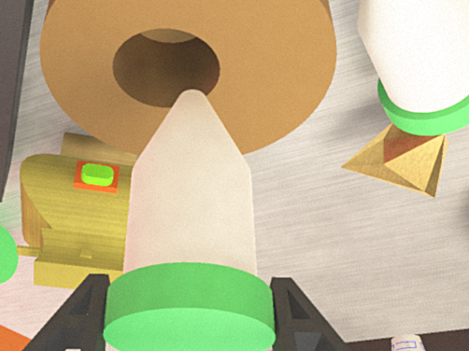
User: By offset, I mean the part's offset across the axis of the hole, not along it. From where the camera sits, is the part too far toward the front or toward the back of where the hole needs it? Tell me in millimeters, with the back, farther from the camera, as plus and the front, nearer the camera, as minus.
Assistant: -1.3 mm

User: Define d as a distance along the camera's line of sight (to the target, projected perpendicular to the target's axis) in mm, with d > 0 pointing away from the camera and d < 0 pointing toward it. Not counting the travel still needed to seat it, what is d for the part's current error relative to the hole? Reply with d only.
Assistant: -1.3

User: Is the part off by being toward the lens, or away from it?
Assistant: Toward the lens, 1.3 mm.

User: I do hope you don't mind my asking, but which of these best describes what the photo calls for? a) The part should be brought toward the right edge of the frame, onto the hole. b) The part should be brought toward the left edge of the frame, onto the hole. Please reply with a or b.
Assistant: b

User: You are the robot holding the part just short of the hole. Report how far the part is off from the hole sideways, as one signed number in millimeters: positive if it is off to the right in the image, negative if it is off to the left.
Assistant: +7.5 mm

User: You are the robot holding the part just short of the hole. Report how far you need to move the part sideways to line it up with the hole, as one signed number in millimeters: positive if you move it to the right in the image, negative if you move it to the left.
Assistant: -7.5 mm
